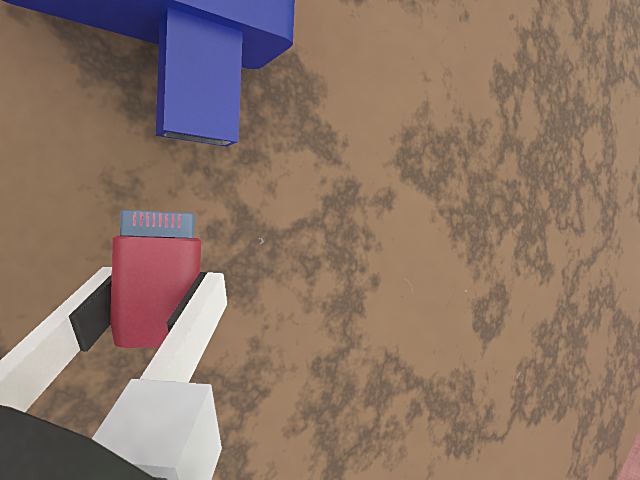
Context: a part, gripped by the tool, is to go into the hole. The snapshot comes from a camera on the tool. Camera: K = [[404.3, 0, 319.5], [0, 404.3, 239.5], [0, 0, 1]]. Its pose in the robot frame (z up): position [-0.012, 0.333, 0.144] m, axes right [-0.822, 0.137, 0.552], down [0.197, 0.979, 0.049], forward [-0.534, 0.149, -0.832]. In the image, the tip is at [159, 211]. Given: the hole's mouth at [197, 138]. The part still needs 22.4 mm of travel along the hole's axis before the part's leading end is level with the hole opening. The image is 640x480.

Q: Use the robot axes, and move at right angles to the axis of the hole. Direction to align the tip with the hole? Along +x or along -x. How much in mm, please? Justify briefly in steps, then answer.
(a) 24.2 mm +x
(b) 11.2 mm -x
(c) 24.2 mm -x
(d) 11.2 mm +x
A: Move right ≈ 9.5 mm, along [-0.95, 0.21, 0.24]
Move to the far side ≈ 9.0 mm, along [-0.24, 0.05, -0.97]
x: 9.5 × -0.95 + 9.0 × -0.24 = -11.2 mm
Final answer: b
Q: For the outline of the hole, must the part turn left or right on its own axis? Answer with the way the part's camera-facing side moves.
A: right
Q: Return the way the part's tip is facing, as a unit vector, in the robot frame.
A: [-0.22, -0.98, 0.00]
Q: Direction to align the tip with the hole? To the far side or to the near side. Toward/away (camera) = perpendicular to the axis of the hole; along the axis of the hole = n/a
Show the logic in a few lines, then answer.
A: Tip at [159, 211], hole at [197, 138]
Gap along the axis ≈ 22.4 mm
Pushed straight in, it lands at [162, 128]
Its miss has a component of 6.5 px to the near side
Scale that way ≈ 0.72 px/mm
Offset = 6.5 / 0.72 = 9.0 mm
Final answer: far side
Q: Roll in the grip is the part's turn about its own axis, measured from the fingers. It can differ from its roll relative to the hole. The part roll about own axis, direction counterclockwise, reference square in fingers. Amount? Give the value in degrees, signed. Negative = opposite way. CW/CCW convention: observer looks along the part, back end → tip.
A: -18
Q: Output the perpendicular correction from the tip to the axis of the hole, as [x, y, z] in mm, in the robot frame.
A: [-11.1, 2.5, -6.4]
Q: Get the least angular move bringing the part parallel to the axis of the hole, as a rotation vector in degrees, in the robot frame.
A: [0, 0, 0]
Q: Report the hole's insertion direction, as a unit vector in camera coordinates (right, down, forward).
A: [0.05, -1.00, -0.03]
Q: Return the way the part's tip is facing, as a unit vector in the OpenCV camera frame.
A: [0.05, -1.00, -0.03]
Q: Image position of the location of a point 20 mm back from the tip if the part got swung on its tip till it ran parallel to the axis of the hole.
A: [156, 285]
